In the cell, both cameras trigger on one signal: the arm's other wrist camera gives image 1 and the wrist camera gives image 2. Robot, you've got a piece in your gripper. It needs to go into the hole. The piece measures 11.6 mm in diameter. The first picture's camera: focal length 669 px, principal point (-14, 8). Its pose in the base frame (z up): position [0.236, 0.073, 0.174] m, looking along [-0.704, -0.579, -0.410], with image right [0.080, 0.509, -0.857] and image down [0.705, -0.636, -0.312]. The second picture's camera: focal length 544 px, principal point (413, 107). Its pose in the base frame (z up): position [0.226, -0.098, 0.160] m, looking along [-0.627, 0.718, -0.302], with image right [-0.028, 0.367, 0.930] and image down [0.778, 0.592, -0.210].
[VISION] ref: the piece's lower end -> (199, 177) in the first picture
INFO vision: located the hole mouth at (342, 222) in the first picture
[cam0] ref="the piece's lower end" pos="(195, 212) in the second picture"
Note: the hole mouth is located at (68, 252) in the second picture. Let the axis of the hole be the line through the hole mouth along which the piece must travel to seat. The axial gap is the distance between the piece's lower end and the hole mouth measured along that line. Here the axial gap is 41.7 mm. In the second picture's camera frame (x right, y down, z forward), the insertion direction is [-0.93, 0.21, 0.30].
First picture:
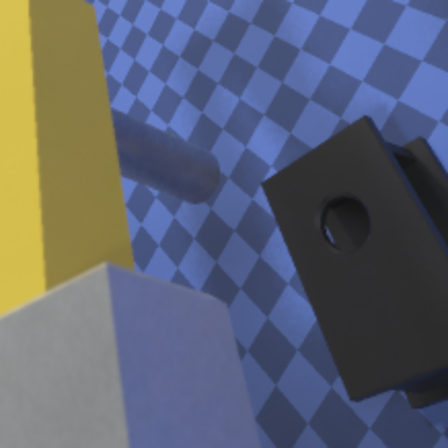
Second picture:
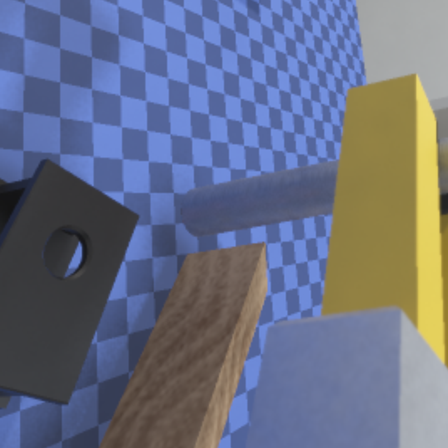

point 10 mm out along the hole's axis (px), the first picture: (313, 214)
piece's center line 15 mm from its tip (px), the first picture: (148, 155)
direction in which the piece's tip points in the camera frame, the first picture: [0.82, 0.39, 0.42]
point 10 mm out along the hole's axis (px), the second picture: (97, 247)
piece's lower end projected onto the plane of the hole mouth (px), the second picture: (66, 237)
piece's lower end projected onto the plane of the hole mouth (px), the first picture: (327, 214)
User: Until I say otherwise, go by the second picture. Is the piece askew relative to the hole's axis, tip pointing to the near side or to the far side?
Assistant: near side
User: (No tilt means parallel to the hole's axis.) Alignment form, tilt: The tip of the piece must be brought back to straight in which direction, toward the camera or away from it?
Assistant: The tip must be brought back 5° away from the camera.
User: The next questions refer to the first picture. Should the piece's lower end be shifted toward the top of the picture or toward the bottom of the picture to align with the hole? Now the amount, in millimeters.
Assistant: 0.9 mm down
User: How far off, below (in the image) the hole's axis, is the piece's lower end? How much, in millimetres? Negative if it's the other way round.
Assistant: -0.9
